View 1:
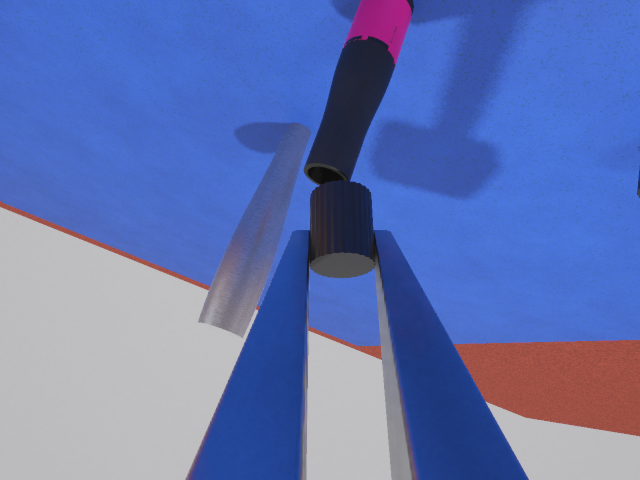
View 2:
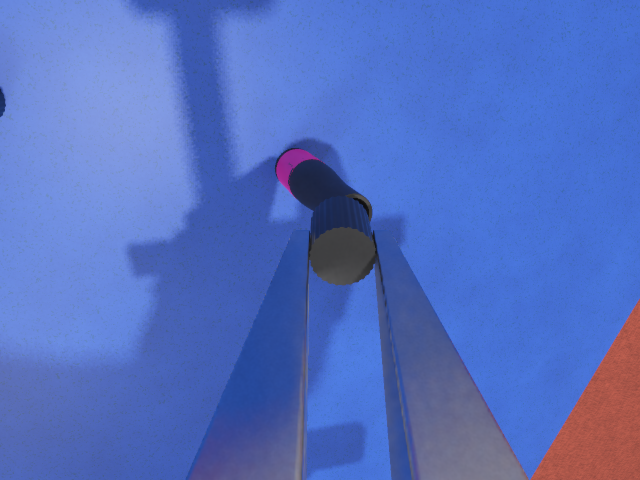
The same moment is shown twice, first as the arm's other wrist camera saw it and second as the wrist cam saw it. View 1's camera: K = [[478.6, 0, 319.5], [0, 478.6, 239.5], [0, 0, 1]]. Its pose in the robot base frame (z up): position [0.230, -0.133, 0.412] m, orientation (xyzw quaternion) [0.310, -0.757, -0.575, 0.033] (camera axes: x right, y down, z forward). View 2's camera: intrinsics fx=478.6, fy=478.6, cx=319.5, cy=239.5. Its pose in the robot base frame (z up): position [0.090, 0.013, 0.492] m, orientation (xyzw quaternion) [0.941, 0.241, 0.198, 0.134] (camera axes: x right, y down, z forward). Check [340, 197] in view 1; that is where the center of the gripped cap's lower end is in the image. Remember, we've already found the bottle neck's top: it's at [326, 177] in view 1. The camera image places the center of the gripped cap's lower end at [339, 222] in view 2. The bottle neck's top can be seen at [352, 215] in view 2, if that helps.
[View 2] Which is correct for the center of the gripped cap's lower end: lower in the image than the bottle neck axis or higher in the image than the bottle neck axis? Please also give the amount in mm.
0 mm

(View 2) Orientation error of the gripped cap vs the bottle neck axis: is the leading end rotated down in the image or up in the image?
up

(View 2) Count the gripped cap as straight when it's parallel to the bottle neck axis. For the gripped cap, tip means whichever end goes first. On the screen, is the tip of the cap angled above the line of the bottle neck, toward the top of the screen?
Yes

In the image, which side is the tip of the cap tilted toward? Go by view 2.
Right

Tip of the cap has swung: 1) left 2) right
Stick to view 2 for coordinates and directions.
2
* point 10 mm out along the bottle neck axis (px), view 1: [316, 203]
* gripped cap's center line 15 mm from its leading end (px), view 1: [341, 237]
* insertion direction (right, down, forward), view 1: [0.31, -0.89, 0.34]
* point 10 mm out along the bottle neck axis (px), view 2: [362, 224]
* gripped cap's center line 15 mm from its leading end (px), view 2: [341, 242]
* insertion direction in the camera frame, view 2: [-0.31, -0.35, 0.89]
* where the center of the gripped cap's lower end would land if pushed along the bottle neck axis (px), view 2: [334, 218]
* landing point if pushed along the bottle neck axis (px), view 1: [345, 182]

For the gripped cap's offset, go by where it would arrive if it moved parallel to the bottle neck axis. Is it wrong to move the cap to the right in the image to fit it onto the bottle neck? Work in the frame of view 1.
Yes

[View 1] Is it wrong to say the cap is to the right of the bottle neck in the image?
No
